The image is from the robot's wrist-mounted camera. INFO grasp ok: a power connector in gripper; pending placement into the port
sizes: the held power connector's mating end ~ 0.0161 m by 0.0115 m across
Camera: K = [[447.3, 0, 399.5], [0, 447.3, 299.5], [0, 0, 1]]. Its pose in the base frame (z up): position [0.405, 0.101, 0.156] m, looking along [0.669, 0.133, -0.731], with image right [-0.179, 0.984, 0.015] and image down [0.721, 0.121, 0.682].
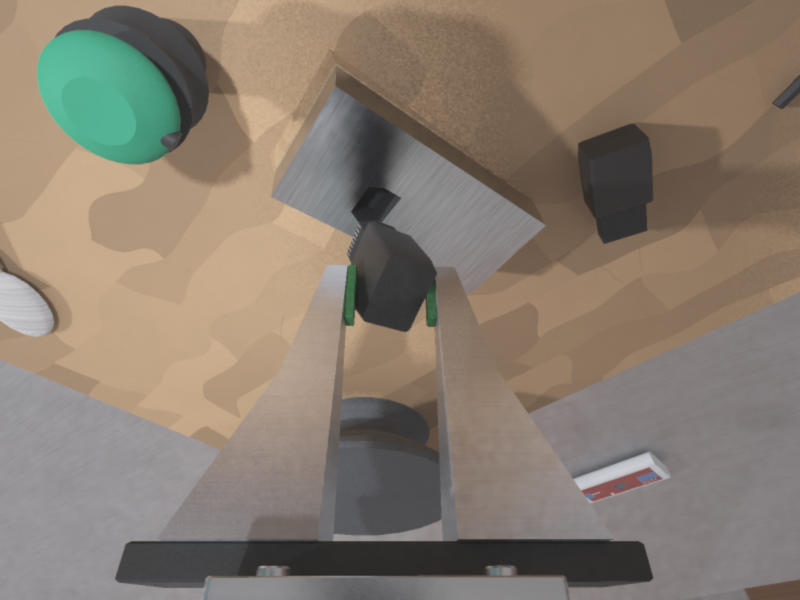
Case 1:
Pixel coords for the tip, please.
(368, 243)
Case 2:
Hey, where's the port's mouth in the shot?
(374, 207)
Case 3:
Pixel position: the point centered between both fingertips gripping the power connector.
(391, 270)
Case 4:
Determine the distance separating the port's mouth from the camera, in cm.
15.7 cm
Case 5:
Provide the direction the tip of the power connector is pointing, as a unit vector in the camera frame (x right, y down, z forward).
[-0.26, -0.45, 0.85]
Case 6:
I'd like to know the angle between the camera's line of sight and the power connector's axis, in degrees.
23°
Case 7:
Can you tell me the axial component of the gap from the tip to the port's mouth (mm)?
13 mm
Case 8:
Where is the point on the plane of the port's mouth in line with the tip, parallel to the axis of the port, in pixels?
(367, 220)
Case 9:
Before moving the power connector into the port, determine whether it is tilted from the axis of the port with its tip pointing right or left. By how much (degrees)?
left, 10°
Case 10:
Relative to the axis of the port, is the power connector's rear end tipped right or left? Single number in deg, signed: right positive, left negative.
10
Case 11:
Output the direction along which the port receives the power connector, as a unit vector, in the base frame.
[-0.04, -0.09, -1.00]
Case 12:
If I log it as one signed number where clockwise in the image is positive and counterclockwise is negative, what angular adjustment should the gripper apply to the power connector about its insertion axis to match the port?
8°
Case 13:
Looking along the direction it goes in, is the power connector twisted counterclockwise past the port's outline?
Yes.
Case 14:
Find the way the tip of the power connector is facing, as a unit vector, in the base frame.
[0.29, -0.20, -0.94]
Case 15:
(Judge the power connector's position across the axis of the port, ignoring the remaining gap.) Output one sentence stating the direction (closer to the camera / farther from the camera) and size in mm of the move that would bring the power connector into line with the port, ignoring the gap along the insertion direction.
Move it 5 mm closer to the camera.
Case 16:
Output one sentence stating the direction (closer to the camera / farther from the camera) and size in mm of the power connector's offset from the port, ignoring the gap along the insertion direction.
The power connector is 5 mm farther from the camera.
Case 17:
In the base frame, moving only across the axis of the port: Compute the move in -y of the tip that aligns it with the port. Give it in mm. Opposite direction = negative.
-2
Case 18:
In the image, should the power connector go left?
No
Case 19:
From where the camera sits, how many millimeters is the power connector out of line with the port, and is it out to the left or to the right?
3 mm, to the left
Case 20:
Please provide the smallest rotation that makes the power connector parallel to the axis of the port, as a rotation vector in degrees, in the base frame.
[7, 19, -2]
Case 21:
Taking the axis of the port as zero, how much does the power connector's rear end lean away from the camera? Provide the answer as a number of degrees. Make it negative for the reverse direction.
-18
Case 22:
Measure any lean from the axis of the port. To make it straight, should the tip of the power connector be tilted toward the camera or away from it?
The tip should be tilted 18° toward the camera.
